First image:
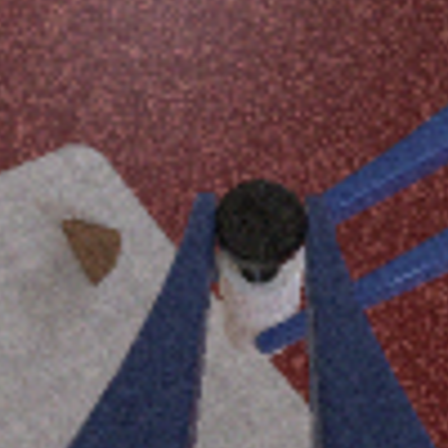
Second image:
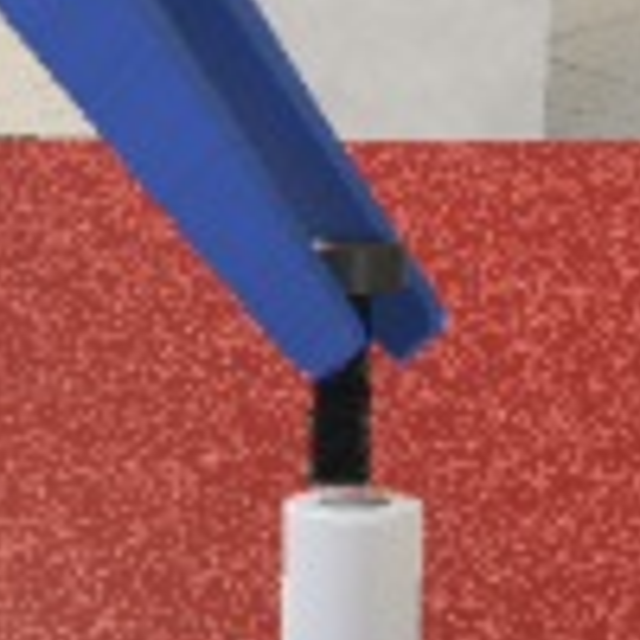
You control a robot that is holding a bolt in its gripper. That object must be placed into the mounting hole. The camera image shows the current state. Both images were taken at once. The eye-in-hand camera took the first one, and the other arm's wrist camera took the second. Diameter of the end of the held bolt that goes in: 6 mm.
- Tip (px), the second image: (338, 481)
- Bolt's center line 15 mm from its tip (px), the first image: (259, 235)
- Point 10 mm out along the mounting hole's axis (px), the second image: (356, 392)
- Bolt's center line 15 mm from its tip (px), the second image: (341, 317)
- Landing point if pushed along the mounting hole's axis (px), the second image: (338, 498)
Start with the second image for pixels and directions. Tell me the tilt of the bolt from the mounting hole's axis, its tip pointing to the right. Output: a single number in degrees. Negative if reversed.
0.4
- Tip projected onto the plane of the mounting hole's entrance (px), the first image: (259, 268)
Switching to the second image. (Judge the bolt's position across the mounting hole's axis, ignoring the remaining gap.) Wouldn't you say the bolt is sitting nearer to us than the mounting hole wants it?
No
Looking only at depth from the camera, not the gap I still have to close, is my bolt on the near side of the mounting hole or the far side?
It's on the far side.
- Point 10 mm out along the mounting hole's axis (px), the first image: (261, 237)
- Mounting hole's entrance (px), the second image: (354, 501)
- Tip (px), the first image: (259, 265)
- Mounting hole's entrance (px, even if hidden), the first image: (260, 257)
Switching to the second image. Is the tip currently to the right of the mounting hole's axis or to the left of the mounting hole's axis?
Left
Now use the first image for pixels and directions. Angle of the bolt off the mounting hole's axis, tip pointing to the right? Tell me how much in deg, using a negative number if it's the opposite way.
-0.3
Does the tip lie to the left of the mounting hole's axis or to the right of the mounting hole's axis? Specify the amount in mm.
0 mm
